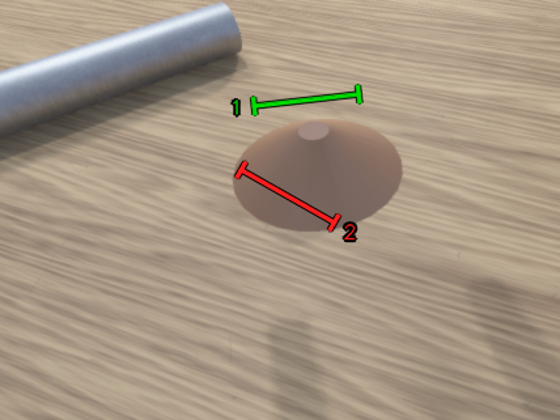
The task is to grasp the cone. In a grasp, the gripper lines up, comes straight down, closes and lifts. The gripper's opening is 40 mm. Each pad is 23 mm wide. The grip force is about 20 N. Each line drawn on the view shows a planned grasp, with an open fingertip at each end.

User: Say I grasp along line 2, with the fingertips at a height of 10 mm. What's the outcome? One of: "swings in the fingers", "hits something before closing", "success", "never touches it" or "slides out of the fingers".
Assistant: slides out of the fingers
